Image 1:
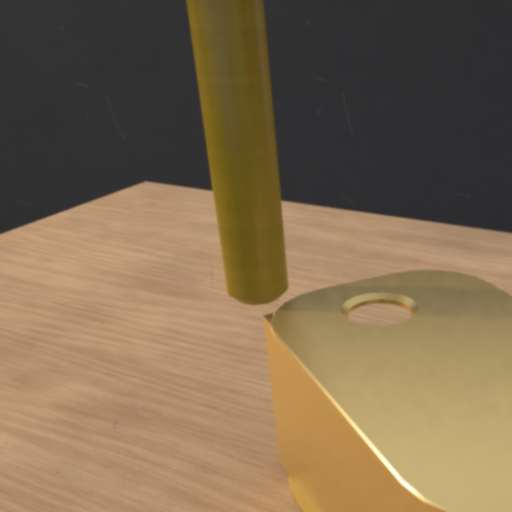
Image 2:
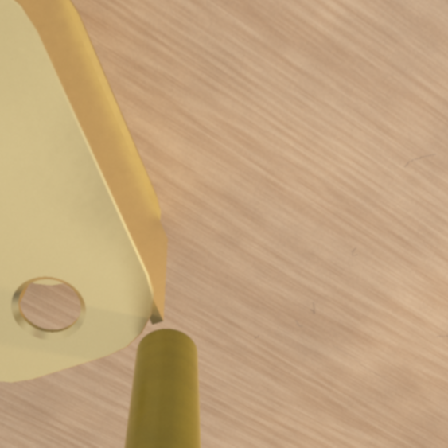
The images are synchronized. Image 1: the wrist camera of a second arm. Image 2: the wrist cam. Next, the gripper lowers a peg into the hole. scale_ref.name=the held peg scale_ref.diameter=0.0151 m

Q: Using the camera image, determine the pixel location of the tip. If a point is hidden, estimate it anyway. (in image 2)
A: (167, 348)
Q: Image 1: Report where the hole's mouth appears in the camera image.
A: (379, 308)
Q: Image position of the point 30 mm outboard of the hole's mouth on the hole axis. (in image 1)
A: (376, 180)
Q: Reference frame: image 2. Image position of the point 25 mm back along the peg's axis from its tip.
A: (163, 429)
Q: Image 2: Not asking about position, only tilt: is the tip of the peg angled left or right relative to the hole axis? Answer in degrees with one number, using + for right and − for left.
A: 0
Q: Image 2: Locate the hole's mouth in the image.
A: (48, 309)
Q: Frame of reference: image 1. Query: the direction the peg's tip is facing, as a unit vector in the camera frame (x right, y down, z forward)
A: [0.02, 0.85, 0.53]
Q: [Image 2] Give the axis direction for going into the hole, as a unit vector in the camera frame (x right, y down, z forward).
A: [0.02, -0.34, 0.94]
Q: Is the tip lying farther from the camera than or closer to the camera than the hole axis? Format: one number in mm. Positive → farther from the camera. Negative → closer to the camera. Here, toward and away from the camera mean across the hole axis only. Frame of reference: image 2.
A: 5.0
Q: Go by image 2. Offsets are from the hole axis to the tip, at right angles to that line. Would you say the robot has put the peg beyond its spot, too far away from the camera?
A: Yes
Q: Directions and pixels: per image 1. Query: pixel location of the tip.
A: (258, 295)
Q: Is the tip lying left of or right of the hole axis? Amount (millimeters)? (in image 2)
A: right, 30.6 mm
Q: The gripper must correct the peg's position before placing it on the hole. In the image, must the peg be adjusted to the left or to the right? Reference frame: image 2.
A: To the left
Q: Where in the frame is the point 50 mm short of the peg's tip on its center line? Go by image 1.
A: (233, 76)
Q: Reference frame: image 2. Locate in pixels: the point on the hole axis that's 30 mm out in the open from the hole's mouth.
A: (11, 402)
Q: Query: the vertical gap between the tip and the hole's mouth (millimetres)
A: 0.2 mm
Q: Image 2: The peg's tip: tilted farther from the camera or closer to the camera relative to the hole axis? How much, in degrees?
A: 0°
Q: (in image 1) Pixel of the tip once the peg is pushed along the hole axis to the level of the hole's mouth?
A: (258, 296)
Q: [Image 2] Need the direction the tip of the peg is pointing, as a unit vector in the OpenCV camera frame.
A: [0.02, -0.34, 0.94]
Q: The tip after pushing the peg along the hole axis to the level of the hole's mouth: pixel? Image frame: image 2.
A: (167, 348)
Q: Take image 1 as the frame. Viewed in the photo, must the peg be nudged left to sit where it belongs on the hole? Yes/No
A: No
